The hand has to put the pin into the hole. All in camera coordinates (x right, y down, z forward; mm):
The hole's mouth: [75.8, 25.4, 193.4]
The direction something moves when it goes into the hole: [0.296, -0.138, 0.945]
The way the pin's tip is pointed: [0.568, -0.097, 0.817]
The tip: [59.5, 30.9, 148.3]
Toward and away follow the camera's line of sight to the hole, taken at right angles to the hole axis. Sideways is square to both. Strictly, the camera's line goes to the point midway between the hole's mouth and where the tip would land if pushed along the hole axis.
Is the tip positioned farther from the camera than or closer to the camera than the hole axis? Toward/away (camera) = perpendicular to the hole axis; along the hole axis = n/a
closer

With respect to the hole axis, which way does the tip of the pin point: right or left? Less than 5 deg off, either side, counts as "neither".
right

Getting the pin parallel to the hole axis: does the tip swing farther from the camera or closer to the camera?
closer

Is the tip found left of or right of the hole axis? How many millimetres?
1.7 mm left
